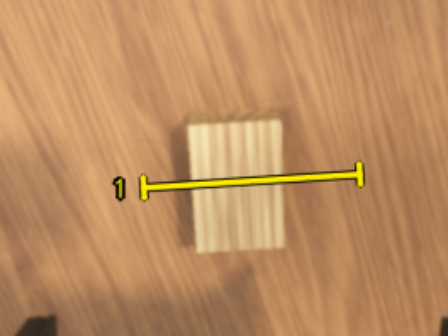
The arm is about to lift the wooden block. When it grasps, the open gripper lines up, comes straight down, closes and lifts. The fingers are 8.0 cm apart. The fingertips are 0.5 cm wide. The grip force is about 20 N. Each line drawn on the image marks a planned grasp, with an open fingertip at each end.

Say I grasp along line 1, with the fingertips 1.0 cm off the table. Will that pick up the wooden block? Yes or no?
Yes
